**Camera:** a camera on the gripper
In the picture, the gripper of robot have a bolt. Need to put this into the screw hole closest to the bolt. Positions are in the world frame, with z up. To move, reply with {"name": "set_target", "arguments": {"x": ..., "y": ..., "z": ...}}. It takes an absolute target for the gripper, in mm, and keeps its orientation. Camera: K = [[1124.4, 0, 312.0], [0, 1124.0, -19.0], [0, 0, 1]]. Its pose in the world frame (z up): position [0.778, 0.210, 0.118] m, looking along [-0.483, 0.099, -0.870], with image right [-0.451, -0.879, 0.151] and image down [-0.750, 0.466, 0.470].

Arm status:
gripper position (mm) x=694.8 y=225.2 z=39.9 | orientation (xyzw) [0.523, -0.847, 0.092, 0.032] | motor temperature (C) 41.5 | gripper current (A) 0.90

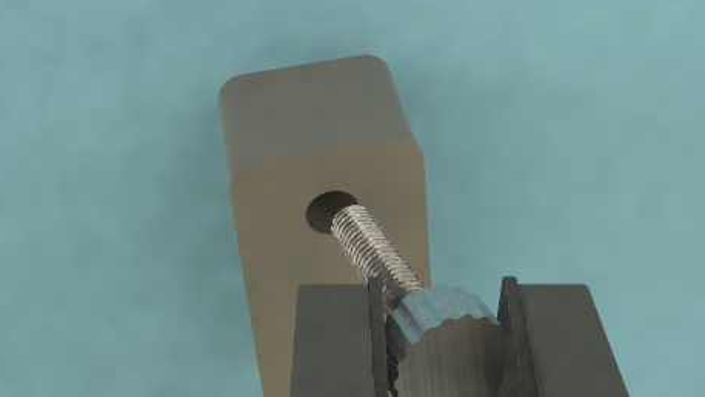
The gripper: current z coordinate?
39.9 mm

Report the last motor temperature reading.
41.5 C

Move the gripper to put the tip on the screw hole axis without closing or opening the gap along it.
{"name": "set_target", "arguments": {"x": 694.7, "y": 227.0, "z": 39.9}}
